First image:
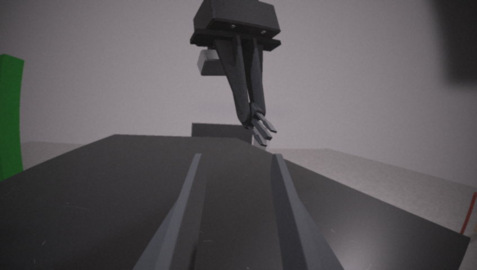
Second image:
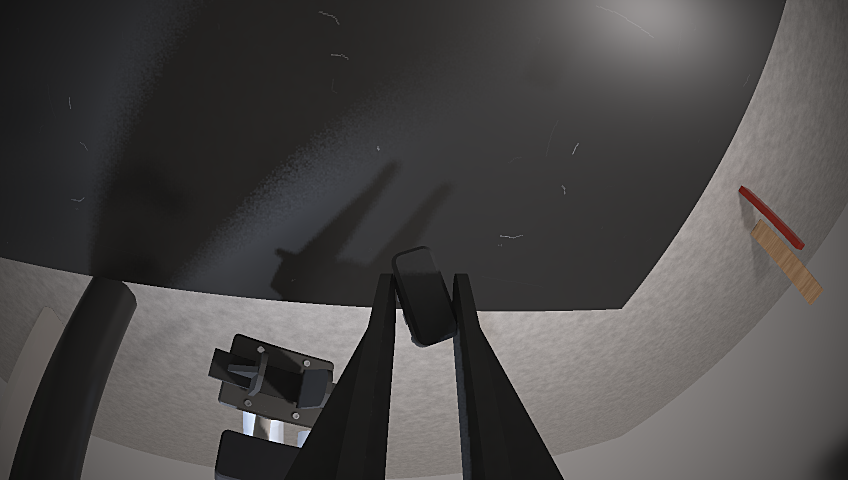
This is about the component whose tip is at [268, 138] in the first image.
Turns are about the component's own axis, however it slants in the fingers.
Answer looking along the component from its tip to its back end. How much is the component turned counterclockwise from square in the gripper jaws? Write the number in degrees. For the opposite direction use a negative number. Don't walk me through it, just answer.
-20
